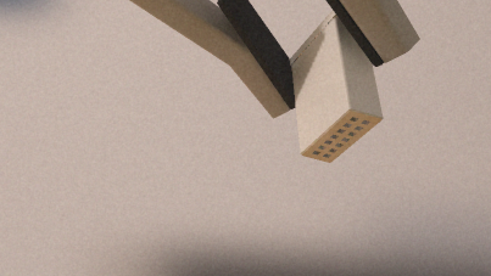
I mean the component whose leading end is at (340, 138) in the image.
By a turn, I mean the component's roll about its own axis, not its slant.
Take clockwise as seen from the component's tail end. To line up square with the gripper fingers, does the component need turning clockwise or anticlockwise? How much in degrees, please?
Anticlockwise, 20°
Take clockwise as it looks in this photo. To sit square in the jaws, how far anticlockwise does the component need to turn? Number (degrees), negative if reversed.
-20
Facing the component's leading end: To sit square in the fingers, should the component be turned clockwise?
Yes
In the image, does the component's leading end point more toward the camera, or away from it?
Toward
